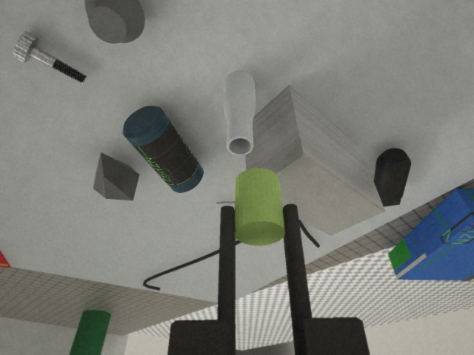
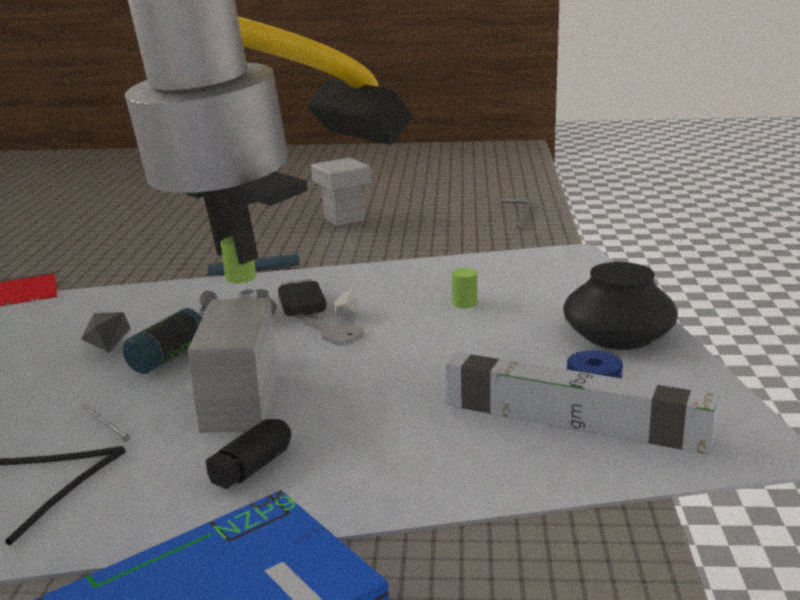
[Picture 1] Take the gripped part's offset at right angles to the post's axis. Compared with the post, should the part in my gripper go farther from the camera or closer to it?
It should go closer to the camera.
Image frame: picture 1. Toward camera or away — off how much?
7 mm away from the camera.
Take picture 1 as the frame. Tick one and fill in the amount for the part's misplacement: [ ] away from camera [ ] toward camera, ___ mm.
Away from camera, 7 mm
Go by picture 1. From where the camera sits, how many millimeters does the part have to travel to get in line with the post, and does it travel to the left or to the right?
6 mm, to the left
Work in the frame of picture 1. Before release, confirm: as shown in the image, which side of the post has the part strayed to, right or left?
Right
